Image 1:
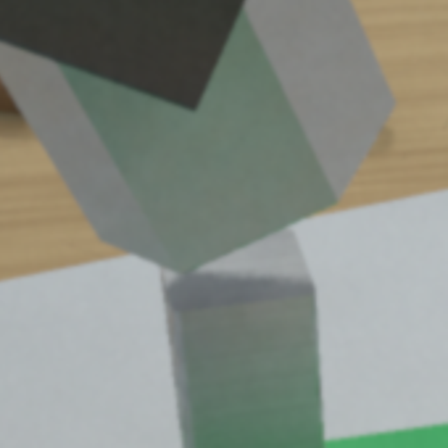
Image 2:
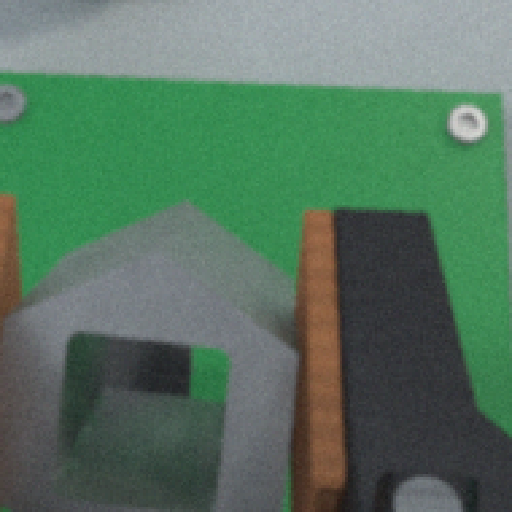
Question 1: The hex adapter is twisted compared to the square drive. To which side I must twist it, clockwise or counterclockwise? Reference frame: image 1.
Counterclockwise

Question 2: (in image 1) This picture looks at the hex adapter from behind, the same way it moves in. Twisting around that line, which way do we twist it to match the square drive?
Counterclockwise.

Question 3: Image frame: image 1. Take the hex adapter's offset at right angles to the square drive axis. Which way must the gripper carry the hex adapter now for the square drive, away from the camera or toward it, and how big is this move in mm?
Away from the camera, 4.2 mm.

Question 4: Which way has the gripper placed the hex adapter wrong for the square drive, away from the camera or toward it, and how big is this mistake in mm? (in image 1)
Toward the camera, 4.2 mm.

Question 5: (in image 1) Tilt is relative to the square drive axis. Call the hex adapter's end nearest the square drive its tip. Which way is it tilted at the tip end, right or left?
right

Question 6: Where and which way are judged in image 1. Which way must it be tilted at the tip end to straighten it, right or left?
left

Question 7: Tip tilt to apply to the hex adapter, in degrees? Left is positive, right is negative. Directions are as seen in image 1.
+22°

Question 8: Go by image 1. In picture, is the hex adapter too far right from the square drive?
Yes

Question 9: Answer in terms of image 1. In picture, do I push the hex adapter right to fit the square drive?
No

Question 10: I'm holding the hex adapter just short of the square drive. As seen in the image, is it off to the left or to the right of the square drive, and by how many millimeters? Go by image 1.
To the right, 1.8 mm
